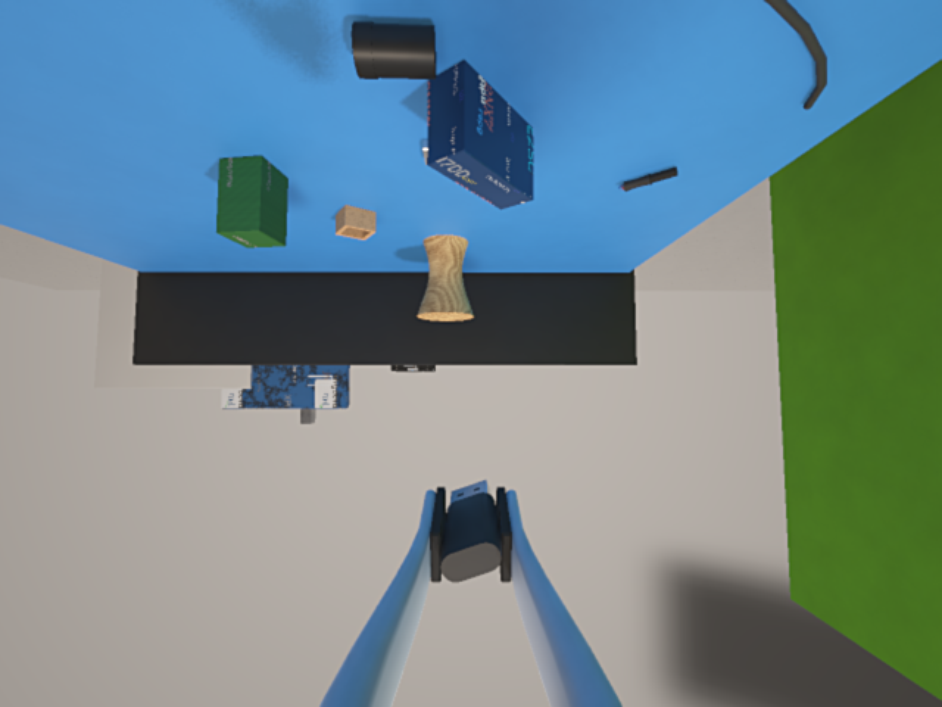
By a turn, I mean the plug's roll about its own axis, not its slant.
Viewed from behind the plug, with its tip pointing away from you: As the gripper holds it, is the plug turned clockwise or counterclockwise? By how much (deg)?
19° counterclockwise
